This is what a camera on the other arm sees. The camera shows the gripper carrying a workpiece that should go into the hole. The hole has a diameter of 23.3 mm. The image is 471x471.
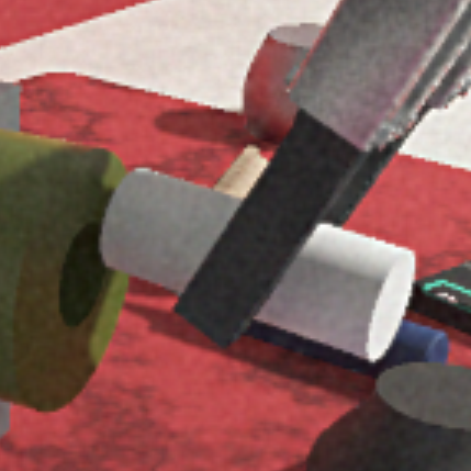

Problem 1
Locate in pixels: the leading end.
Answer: [127, 218]
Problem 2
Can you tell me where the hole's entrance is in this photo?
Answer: [83, 274]
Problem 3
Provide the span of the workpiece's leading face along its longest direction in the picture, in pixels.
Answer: 105 px
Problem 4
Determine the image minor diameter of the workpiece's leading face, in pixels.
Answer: 43 px
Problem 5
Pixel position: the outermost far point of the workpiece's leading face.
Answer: [148, 223]
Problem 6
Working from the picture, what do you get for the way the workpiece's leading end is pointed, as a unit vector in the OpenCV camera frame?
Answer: [-0.81, -0.30, 0.50]
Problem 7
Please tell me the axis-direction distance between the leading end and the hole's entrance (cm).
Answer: 0.35 cm
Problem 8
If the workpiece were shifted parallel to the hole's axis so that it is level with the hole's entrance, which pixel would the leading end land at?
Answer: [113, 214]
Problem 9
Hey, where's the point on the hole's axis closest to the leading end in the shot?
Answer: [98, 278]
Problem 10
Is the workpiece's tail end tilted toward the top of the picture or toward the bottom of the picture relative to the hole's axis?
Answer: Down
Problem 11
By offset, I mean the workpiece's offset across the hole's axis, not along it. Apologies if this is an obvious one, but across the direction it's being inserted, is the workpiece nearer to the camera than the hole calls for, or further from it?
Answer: further
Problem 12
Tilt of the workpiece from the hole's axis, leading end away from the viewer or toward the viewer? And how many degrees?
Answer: Away, 2°
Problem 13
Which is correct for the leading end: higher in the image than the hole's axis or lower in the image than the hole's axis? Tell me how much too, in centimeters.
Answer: Higher, 1.41 cm
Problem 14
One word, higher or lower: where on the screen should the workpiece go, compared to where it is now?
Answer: lower
